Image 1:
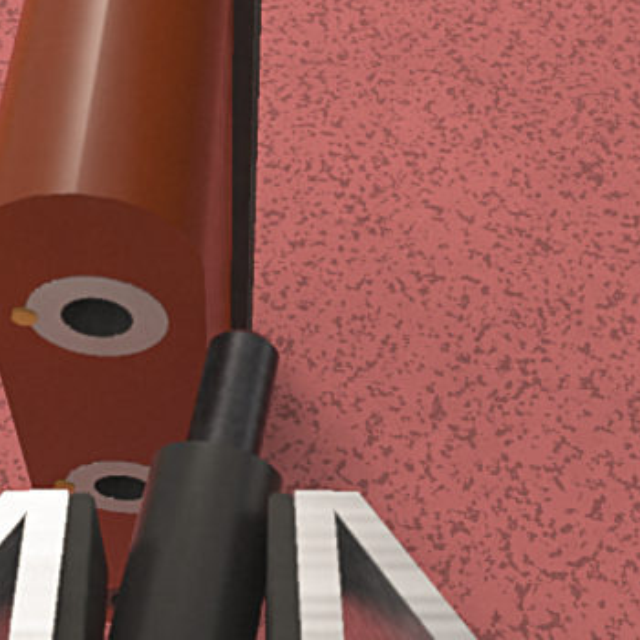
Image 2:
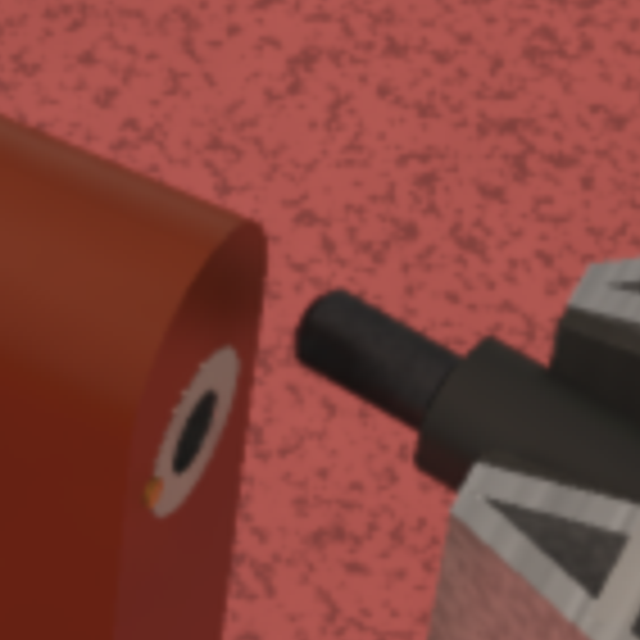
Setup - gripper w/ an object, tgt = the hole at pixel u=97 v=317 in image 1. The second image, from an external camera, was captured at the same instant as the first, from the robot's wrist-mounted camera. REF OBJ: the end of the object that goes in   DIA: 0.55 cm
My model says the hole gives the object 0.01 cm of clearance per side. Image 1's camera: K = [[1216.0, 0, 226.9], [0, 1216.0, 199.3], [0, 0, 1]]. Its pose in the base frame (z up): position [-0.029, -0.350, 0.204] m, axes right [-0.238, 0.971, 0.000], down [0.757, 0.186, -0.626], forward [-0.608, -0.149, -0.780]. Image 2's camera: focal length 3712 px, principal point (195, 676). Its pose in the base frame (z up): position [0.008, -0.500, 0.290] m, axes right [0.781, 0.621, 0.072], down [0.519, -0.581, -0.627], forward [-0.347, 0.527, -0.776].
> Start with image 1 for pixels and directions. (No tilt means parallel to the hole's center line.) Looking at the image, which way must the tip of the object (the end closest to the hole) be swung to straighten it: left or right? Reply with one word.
left

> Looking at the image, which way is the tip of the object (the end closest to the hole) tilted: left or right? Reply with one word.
right

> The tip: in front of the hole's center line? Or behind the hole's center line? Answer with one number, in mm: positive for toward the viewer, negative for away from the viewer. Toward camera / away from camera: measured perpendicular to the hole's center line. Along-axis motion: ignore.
2

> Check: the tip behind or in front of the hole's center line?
in front

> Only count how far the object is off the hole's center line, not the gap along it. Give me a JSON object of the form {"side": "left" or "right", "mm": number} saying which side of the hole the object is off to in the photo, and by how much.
{"side": "right", "mm": 12}

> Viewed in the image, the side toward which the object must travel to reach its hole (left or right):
Left
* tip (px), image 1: (246, 342)
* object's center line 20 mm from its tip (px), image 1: (191, 597)
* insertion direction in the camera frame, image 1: [0.06, -0.78, 0.63]
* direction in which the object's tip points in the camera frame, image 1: [0.19, -0.77, 0.60]
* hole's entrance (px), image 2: (194, 432)
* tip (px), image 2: (310, 320)
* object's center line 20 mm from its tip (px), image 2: (580, 475)
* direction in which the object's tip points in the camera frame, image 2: [-0.81, -0.50, 0.31]
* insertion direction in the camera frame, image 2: [-0.88, -0.40, 0.24]
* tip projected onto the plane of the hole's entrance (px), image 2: (282, 308)
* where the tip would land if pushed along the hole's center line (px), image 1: (247, 320)
